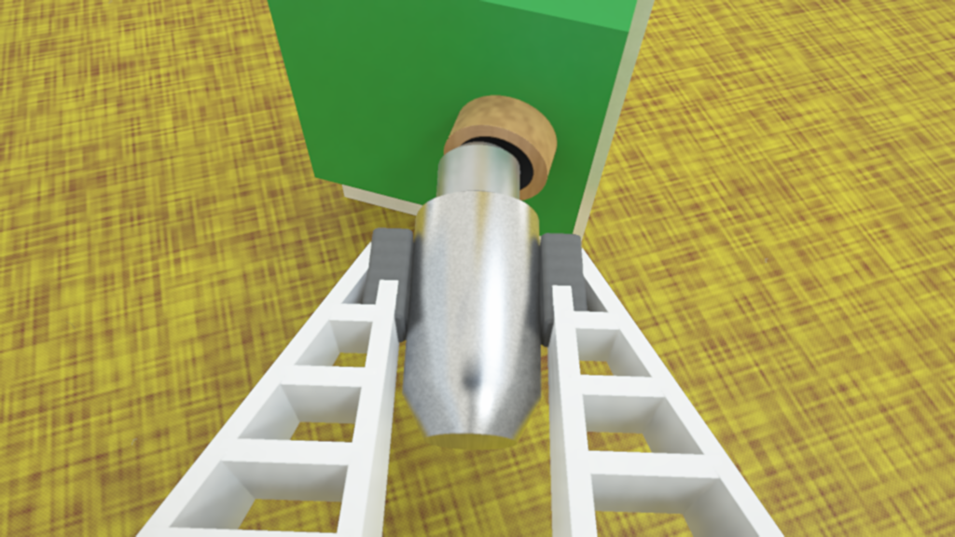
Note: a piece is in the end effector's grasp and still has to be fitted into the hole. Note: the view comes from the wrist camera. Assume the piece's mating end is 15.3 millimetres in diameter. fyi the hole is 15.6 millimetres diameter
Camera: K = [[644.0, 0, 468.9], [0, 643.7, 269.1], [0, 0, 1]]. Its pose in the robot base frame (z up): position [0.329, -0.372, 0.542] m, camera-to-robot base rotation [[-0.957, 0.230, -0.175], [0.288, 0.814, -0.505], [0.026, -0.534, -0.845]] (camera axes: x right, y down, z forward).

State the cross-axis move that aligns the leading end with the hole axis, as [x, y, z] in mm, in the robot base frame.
[-2.2, 1.5, -3.3]

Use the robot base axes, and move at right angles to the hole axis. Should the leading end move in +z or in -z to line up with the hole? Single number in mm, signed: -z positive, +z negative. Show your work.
Move right ≈ 3.3 mm, along [-0.82, 0.54, -0.20]
Move away from the camera ≈ 2.7 mm, along [0.16, -0.11, -0.98]
z: 3.3 × -0.2 + 2.7 × -0.98 = -3.3 mm
So: 3.3

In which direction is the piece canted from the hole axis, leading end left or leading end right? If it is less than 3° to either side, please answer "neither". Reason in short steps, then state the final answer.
Leading end at (479,159)
50 mm back along its center line: (470,425)
If it were straight, that would be at (384,398)
The difference has a component of 91.5 px right
At about 6.53 px/mm, that's 91.5 / 6.53 = 14.0 mm
Its tail end leans asin(14.0 / 50) = 16° that way, so its leading end points left
So: Left

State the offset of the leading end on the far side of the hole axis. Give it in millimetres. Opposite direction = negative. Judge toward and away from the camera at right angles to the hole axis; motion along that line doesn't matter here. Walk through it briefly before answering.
Leading end at (479,159), hole at (494,165)
Gap along the axis ≈ 2.2 mm
Pushed straight in, it lands at (482,150)
Its miss has a component of 9.3 px towards the camera
Scale that way ≈ 3.44 px/mm
Offset = 9.3 / 3.44 = 2.7 mm
So: -2.7

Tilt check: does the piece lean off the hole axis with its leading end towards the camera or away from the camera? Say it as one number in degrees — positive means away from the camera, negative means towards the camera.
-5

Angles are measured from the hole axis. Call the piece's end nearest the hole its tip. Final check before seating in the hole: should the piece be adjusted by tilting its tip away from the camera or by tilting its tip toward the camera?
It should be adjusted by tilting its tip 5° away from the camera.

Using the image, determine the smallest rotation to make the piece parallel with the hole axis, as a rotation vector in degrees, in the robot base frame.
[6, -4, -15]
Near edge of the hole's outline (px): (505,139)
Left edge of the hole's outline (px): (457,150)
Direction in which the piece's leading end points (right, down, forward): [0.03, -0.91, 0.42]
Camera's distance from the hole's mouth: 12.7 cm
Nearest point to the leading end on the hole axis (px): (491,173)
